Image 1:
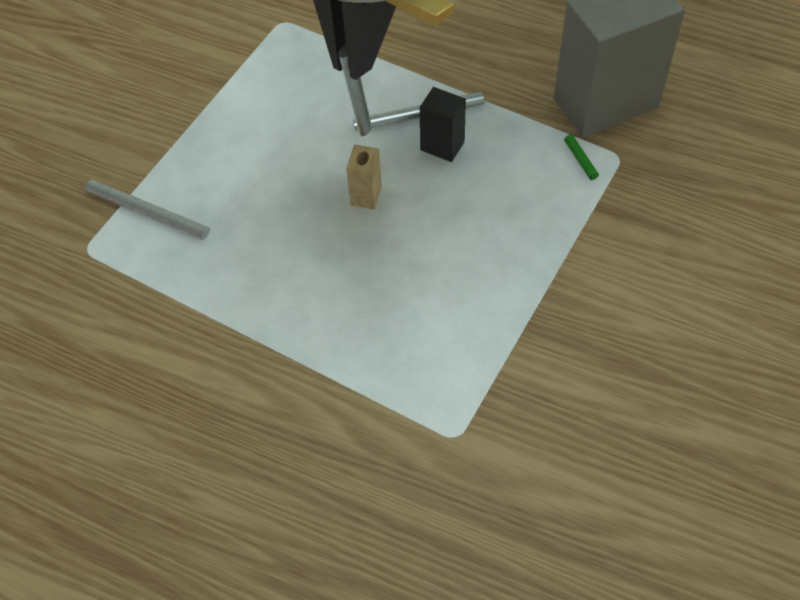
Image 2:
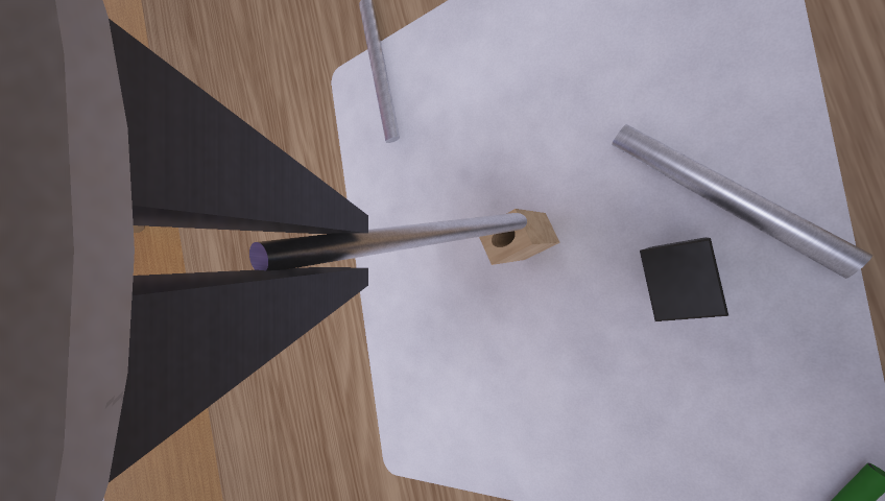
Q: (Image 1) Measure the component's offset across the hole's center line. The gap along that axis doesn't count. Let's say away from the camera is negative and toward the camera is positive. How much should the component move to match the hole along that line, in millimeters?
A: +11 mm
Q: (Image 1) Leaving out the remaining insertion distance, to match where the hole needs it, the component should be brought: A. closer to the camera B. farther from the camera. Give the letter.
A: A
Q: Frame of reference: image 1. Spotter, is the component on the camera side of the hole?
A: No
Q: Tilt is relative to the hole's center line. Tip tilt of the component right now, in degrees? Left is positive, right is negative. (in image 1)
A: -4°
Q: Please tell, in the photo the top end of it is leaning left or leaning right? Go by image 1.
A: left
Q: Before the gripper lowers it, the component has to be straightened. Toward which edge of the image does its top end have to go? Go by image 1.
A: Right
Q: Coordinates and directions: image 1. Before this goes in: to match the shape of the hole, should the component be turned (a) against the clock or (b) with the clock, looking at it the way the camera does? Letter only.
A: a
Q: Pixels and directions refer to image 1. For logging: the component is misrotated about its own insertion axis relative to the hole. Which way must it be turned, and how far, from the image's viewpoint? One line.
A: counterclockwise 25 degrees
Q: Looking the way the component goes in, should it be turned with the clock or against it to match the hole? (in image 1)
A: Against it
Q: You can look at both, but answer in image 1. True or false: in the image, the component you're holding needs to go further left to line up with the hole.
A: True
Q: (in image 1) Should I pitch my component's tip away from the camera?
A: No.
